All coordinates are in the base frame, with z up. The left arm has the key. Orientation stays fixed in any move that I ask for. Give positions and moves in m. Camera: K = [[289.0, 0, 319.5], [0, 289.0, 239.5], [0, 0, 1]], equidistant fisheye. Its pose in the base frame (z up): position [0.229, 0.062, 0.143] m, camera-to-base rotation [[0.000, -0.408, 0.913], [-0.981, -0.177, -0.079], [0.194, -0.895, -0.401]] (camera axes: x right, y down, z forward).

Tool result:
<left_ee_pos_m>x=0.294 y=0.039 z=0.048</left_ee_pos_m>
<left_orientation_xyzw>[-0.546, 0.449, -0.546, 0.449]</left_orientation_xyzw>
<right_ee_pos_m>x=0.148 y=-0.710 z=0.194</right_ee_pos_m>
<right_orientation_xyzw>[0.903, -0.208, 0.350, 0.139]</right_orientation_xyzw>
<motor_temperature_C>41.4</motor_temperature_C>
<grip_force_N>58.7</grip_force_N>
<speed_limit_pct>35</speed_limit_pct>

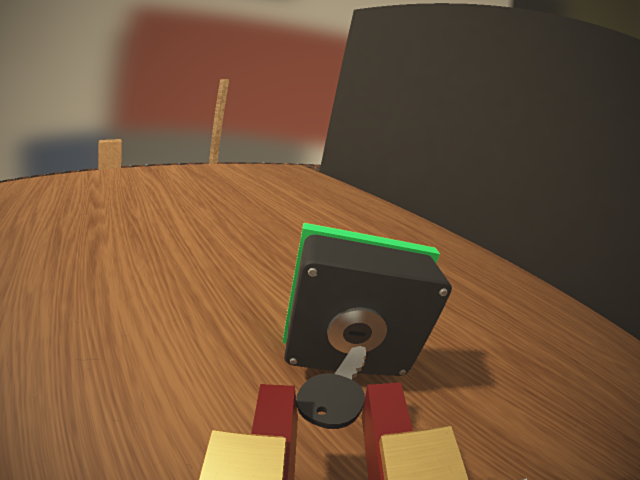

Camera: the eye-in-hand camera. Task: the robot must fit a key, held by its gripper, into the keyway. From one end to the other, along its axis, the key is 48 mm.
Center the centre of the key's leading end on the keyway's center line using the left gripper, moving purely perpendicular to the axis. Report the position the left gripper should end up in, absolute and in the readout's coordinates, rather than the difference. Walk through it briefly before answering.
Now at x=0.294 y=0.039 z=0.048
Move by x=0.000 y=0.001 z=0.000
x: 0.294 + 0.000 = 0.294
y: 0.039 + 0.001 = 0.040
z: 0.048 + 0.000 = 0.048
So: x=0.294 y=0.040 z=0.048
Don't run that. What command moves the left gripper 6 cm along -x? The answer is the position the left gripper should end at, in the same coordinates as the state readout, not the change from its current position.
x=0.234 y=0.039 z=0.048
